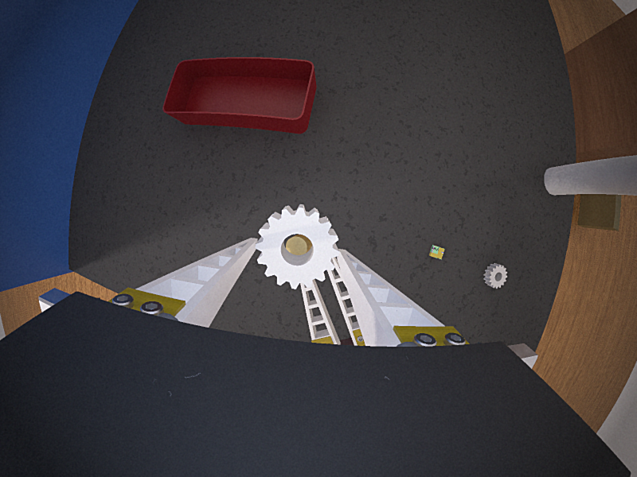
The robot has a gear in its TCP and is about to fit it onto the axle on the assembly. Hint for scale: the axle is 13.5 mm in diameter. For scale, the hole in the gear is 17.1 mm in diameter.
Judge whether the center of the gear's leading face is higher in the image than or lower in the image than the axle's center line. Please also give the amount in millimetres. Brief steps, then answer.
Leading end at (298, 241), axle at (296, 247)
Gap along the axis ≈ 5.0 mm
Pushed straight on, it lands at (300, 240)
Its miss has a component of 7.6 px toward the top of the picture
Scale that way ≈ 1.62 px/mm
Offset = 7.6 / 1.62 = 4.7 mm
Final answer: higher, 4.7 mm

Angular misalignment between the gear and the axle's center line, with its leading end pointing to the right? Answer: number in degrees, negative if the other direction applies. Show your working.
Leading end at (298, 241)
10 mm back along its center line: (297, 245)
If it were straight, that would be at (294, 243)
The difference has a component of 3.6 px to the right
At about 1.76 px/mm, that's 3.6 / 1.76 = 2.0 mm
Its tail end leans asin(2.0 / 10) = 12° that way, so its leading end points to the left
Final answer: -12

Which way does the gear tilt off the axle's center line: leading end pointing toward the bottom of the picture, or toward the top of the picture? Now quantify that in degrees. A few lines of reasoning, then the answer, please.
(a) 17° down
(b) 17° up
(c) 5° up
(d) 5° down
Leading end at (298, 241)
10 mm back along its center line: (297, 245)
If it were straight, that would be at (294, 243)
The difference has a component of 1.5 px toward the bottom of the picture
At about 1.79 px/mm, that's 1.5 / 1.79 = 0.8 mm
Its tail end leans asin(0.8 / 10) = 5° that way, so its leading end points toward the top of the picture
Final answer: c
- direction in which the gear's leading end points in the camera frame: [-0.05, -0.22, 0.97]
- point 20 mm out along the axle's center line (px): (287, 253)
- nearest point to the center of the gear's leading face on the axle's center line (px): (294, 248)
